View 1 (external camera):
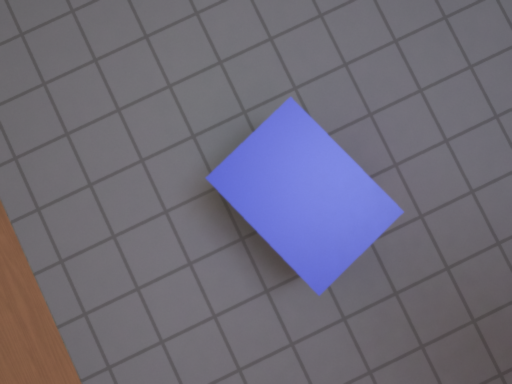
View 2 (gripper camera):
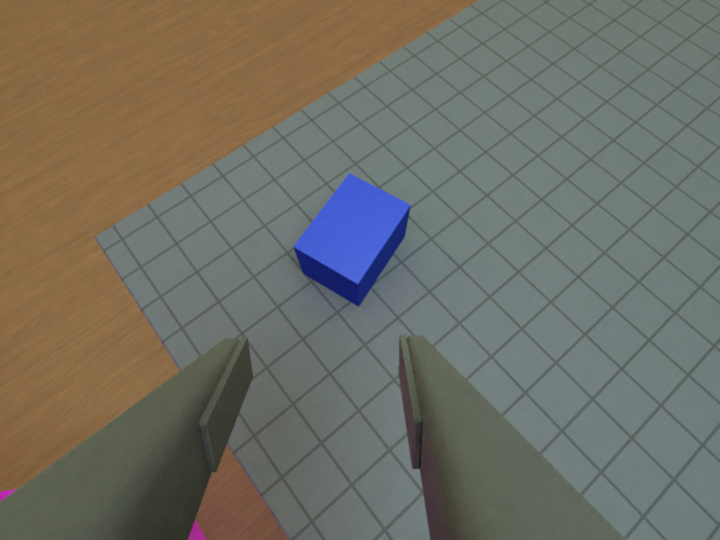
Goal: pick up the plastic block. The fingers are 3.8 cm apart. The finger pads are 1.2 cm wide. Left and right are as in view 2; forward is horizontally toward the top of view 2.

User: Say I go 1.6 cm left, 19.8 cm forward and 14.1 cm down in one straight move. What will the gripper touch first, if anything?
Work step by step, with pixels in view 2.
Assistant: Path of the gripper's tip: [324, 355] to [329, 131]
Height above the table: 19.7 cm to 5.5 cm
Nothing is in the way.
Answer: Nothing
